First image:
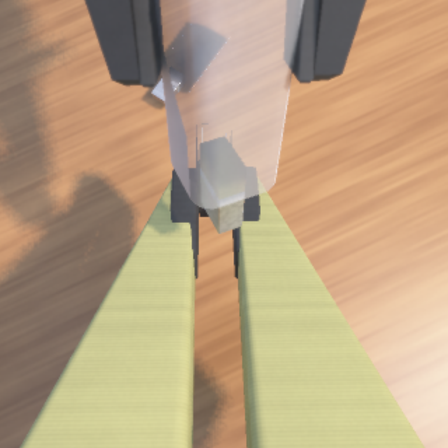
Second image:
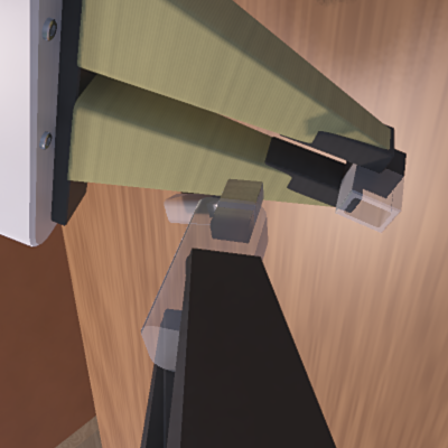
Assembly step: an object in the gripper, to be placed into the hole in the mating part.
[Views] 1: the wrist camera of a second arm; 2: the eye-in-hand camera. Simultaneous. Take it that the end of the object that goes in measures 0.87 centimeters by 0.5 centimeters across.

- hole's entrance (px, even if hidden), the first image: [213, 139]
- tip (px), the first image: [221, 214]
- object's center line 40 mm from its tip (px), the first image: [225, 15]
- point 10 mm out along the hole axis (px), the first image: [213, 107]
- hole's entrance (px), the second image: [366, 212]
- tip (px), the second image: [246, 187]
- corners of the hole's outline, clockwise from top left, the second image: [354, 196], [392, 213], [379, 228], [342, 212]
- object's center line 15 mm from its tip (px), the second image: [230, 230]
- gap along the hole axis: 8 mm
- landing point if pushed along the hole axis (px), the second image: [254, 168]
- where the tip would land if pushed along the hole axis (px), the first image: [221, 237]
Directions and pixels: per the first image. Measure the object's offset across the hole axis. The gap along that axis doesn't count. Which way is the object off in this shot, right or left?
It's off to the right.
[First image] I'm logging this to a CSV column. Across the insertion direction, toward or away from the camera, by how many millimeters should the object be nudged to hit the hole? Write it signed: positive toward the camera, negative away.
-30
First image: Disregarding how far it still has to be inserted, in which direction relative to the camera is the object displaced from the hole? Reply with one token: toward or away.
toward
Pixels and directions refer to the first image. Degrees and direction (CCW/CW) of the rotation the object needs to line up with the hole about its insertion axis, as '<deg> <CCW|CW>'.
23.2 CW
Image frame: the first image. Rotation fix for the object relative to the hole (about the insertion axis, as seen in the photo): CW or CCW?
CW
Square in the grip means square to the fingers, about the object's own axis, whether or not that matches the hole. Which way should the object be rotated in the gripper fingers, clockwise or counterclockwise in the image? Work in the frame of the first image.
Clockwise
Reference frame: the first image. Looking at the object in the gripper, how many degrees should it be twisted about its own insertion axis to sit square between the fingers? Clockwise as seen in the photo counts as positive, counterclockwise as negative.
23.2°
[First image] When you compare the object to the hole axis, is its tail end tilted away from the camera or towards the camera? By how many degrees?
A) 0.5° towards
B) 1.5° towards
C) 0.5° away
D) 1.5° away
D
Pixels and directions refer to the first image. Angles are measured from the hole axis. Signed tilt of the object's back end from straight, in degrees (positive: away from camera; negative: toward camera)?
+1.5°
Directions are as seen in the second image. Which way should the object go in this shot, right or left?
It should go right.
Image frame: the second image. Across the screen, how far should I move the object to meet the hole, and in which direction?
29 mm to the right
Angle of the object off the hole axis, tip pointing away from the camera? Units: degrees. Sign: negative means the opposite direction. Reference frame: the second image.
-1.0
